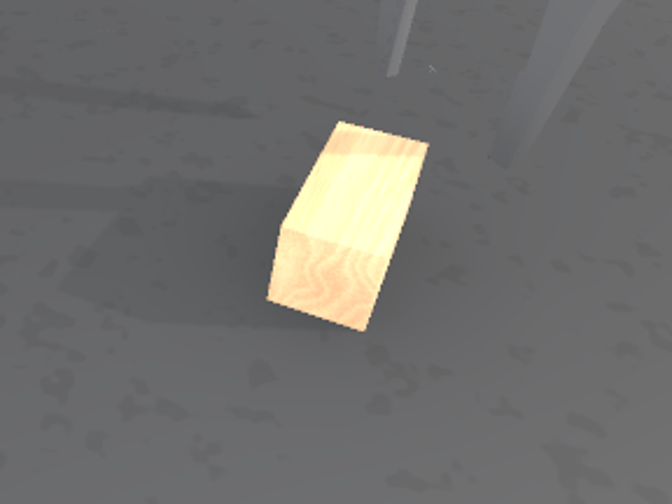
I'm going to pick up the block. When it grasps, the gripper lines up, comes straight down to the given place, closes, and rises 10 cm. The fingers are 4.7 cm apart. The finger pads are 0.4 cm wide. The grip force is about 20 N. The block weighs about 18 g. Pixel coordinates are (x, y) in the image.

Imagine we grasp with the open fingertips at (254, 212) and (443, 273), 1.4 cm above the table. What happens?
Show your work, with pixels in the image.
Way in: clear.
The fingers overlap it by 0.9 cm from their tips.
Width at the pads: 2.3 cm
Once gripped, the pads press on it head-on.
Weight: about 18 g
Center of mass: (350, 219), 1.4 cm horizontally from the middle of where it's gripped
The pads can hold that.
Answer: It's held firmly, and lifts cleanly.
